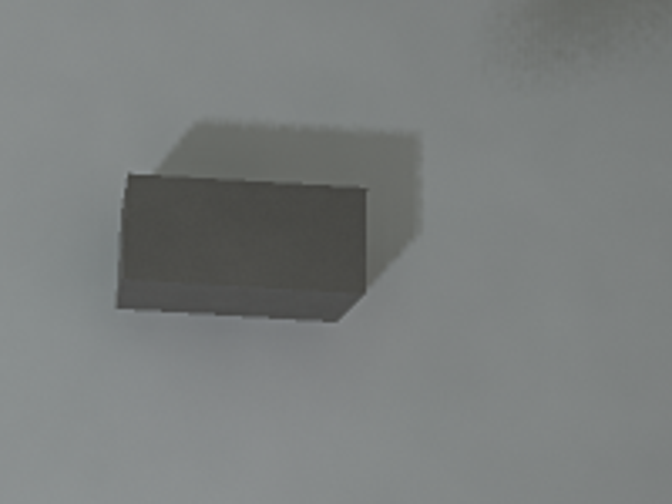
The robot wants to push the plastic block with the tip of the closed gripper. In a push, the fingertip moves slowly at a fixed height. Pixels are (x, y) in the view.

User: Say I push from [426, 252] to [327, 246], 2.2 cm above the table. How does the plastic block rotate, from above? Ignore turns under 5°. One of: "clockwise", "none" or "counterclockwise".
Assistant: none
